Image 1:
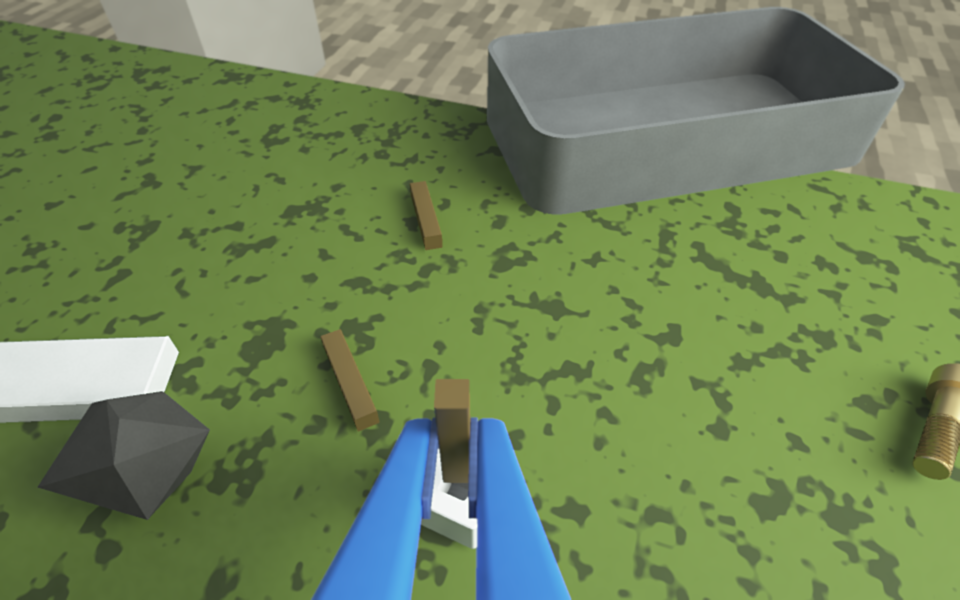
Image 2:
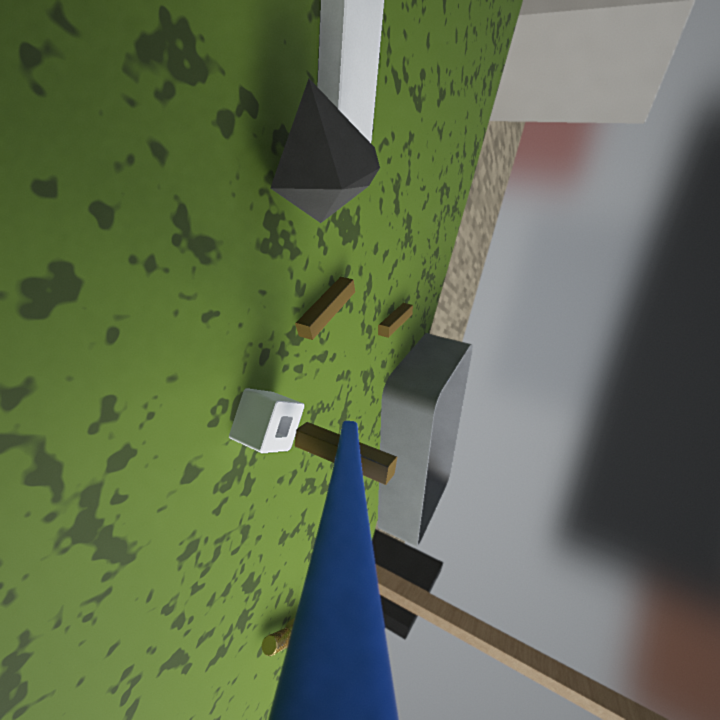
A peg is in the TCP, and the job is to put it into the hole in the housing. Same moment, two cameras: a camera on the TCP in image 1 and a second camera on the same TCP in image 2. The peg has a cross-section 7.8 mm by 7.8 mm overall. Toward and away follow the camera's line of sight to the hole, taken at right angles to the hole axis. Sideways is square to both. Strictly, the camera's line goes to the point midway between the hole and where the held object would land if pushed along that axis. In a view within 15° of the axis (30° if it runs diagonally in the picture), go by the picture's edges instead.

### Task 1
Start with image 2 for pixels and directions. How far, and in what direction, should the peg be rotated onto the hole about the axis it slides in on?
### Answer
25 degrees clockwise
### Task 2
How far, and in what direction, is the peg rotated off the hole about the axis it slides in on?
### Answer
25 degrees counterclockwise
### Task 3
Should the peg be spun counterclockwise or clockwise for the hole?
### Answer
Clockwise
